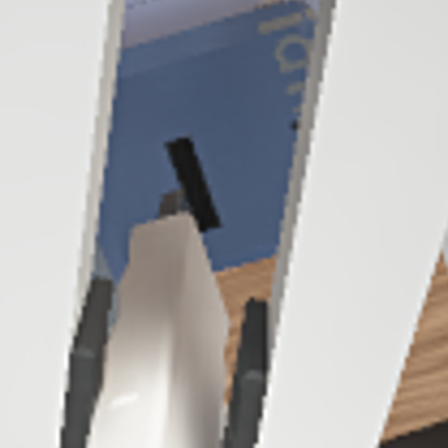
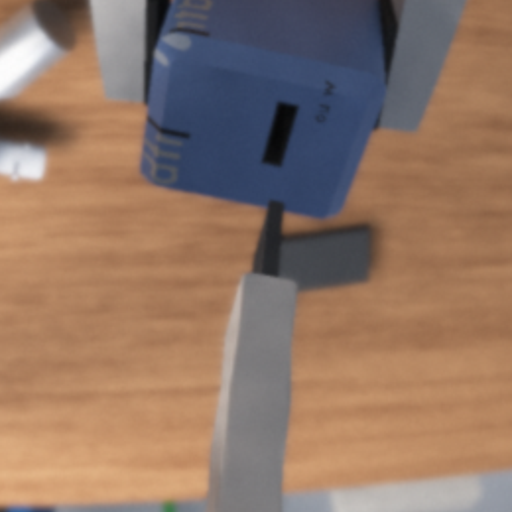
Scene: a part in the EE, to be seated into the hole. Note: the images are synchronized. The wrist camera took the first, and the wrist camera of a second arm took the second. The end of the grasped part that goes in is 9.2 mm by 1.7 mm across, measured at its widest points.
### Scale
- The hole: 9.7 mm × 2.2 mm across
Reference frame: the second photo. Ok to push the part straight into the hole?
Yes. It's lined up and straight, so push it straight in.
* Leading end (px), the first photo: (187, 235)
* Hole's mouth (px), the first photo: (193, 184)
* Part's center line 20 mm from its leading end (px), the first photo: (176, 313)
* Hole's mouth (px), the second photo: (279, 135)
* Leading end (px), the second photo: (268, 228)
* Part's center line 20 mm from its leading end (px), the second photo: (253, 379)
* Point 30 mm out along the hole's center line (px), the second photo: (261, 323)
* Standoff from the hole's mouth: 16.6 mm
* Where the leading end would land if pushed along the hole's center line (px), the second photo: (277, 135)
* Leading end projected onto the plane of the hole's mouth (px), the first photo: (194, 183)
